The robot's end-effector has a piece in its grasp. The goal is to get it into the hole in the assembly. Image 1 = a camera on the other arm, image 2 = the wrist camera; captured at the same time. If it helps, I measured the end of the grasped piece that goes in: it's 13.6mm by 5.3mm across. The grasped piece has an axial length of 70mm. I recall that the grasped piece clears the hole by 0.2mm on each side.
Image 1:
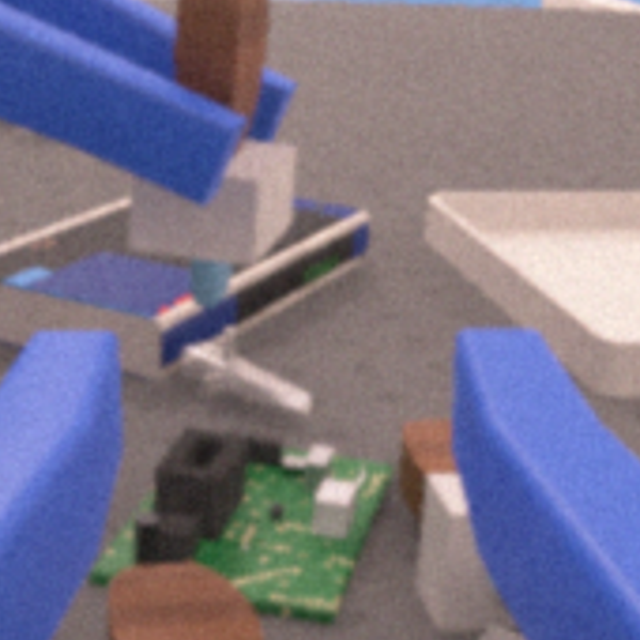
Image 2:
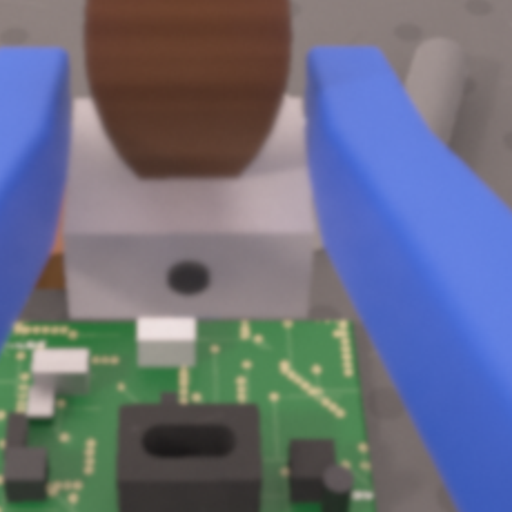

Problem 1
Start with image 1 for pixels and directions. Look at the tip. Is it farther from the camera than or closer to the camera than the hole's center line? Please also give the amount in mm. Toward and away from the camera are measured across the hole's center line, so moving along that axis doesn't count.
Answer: 0 mm
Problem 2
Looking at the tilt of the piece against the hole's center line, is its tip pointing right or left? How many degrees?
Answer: 0°
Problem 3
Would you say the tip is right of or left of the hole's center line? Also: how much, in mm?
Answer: 0 mm
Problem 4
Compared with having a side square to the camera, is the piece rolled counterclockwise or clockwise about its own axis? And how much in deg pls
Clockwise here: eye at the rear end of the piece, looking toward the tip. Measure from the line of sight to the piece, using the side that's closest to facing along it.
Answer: clockwise, 15°
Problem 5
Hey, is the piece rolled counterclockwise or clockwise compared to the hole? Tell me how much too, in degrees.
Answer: 0°
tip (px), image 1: (210, 297)
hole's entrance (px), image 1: (202, 452)
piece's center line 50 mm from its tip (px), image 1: (223, 24)
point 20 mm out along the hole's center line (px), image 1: (207, 354)
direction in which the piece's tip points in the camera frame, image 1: [-0.06, 0.95, 0.31]
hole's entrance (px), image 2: (189, 440)
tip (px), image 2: (188, 305)
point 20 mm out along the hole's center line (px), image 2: (188, 357)
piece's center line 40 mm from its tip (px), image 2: (188, 78)
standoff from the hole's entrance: 31 mm
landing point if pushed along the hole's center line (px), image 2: (189, 440)
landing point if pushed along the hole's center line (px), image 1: (202, 452)
